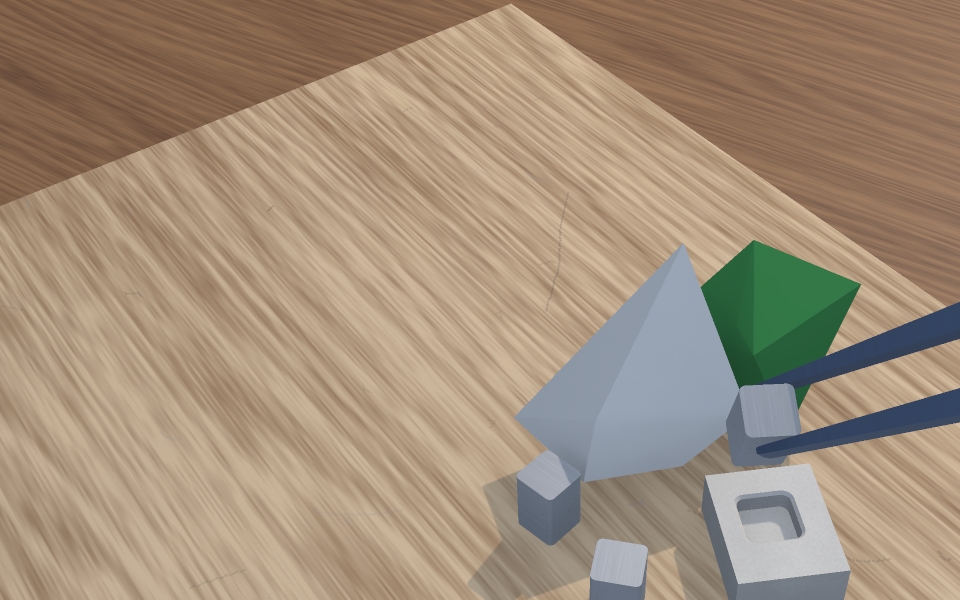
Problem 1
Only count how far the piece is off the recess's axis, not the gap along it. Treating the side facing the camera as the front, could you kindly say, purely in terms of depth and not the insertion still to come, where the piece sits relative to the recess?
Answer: In front of it

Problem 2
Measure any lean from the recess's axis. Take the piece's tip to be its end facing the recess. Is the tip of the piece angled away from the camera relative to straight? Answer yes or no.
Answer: yes

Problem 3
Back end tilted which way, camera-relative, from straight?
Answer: Toward the camera.

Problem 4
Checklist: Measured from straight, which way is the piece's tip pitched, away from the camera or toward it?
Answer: The tip is pitched 19° away from the camera.

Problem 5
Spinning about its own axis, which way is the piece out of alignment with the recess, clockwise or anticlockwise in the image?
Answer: It's out clockwise.

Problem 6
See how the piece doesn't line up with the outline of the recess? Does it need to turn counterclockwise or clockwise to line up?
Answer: counterclockwise

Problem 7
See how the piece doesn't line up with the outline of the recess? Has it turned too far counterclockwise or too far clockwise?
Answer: clockwise

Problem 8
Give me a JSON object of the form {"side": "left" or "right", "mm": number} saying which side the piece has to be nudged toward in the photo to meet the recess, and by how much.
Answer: {"side": "right", "mm": 7}

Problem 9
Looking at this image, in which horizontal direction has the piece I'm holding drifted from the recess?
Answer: To the left.

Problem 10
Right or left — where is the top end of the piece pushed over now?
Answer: It is pushed over to the right.

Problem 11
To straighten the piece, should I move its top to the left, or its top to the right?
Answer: Top to the left
